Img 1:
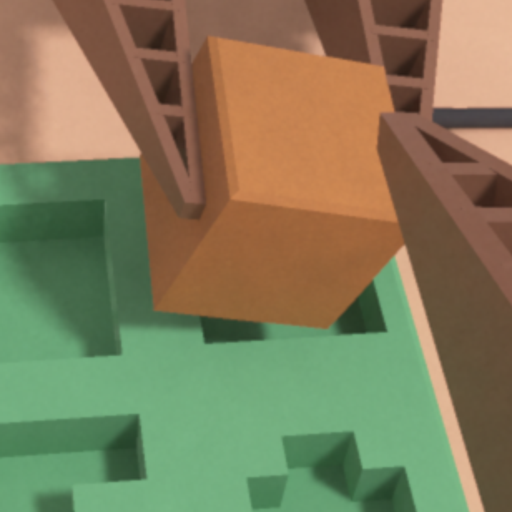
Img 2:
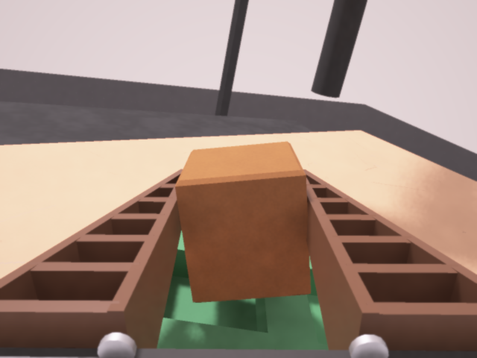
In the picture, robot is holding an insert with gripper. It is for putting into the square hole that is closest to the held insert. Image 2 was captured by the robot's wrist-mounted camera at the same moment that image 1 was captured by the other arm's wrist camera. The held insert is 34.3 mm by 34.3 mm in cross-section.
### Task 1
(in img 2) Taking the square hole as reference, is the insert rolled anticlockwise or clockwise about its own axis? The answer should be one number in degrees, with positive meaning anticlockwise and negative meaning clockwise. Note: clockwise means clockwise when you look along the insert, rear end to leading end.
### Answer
-1
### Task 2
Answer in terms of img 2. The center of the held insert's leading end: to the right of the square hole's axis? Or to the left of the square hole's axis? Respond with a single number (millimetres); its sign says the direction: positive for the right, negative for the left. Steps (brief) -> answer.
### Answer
Leading end at (250, 269), square hole at (213, 285)
Gap along the axis ≈ 8.3 mm
Pushed straight in, it lands at (245, 289)
Its miss has a component of 32.0 px to the right
Scale that way ≈ 2.96 px/mm
Offset = 32.0 / 2.96 = 10.8 mm
Answer: 10.8
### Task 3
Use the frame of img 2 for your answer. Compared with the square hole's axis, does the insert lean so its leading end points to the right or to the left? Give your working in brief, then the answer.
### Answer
Leading end at (250, 269)
30 mm back along its center line: (242, 184)
If it were straight, that would be at (270, 189)
The difference has a component of 28.7 px to the left
At about 3.29 px/mm, that's 28.7 / 3.29 = 8.7 mm
Its rear end leans asin(8.7 / 30) = 17° that way, so its leading end points to the right
Answer: Right
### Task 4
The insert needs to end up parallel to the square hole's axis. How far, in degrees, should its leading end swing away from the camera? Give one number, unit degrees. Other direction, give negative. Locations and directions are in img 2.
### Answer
3
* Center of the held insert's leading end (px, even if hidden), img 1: (229, 243)
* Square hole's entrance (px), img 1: (280, 263)
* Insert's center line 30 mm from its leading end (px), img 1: (294, 152)
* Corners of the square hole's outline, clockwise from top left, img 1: (180, 199), (348, 190), (387, 332), (204, 344)
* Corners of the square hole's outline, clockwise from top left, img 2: (169, 247), (261, 262), (267, 332), (151, 315)
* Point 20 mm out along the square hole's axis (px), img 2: (224, 235)
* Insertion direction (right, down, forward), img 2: [-0.19, 0.90, 0.40]
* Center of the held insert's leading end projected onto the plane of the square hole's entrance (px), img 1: (225, 269)
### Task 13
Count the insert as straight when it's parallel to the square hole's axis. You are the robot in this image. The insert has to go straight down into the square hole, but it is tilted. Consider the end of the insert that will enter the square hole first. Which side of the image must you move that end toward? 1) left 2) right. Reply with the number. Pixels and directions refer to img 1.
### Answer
2
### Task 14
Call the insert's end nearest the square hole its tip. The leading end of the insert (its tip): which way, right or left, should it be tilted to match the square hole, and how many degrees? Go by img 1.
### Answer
Right, 17°
